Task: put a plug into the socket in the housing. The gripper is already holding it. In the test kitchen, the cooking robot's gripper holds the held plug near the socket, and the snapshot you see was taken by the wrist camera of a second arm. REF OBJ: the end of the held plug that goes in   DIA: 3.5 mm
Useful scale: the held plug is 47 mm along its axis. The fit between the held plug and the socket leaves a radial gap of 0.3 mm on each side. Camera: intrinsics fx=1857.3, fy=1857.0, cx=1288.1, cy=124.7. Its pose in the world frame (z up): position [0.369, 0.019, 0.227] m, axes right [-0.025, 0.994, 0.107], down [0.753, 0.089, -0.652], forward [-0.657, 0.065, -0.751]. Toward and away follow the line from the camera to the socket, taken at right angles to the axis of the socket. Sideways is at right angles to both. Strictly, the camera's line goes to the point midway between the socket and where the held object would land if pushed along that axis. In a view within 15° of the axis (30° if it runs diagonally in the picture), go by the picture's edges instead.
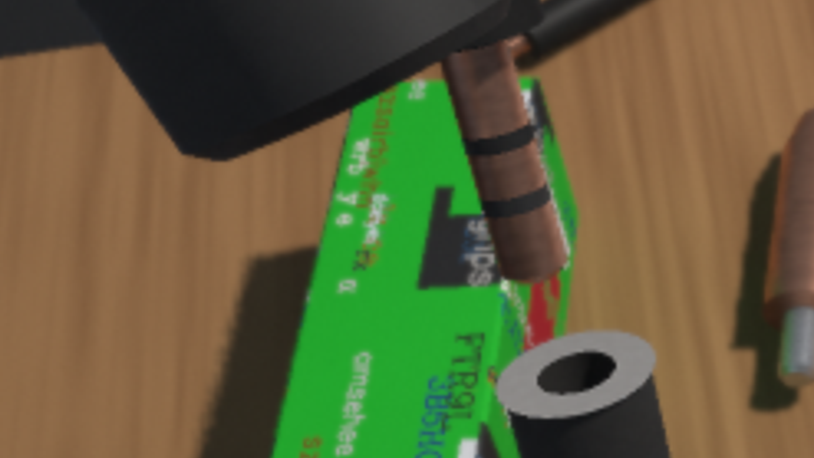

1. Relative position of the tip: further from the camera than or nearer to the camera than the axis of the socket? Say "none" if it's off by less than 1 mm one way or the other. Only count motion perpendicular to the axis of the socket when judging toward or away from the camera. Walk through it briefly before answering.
Tip at (537, 275), socket at (576, 373)
Gap along the axis ≈ 4.1 mm
Pushed straight in, it lands at (552, 338)
Its miss has a component of 39.9 px further from the camera
Scale that way ≈ 9.37 px/mm
Offset = 39.9 / 9.37 = 4.3 mm
So: further
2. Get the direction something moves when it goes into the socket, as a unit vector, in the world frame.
[0.37, 0.13, -0.92]
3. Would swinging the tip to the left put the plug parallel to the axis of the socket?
yes
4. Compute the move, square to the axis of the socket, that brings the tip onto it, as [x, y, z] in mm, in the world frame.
[3.2, 2.5, 1.6]
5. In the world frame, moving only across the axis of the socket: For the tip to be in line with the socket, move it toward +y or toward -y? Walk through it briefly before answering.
Move to the right ≈ 0.8 mm, along [-0.43, 0.90, -0.05]
Move further from the camera ≈ -4.3 mm, along [-0.82, -0.42, -0.39]
y: 0.8 × 0.9 + -4.3 × -0.42 = 2.5 mm
So: +y
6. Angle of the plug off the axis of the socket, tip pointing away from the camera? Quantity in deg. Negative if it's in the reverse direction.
-9
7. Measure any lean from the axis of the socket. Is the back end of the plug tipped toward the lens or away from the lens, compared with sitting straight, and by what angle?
Away from the lens, 9°
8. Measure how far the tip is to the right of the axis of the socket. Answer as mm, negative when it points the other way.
-0.8
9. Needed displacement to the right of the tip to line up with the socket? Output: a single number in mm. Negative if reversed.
0.8
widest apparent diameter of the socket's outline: 81 px
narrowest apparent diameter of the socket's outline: 39 px
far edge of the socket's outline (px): (571, 354)
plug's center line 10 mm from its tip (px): (488, 104)
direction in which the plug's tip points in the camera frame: [0.12, 0.94, 0.33]
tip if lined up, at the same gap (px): (561, 309)
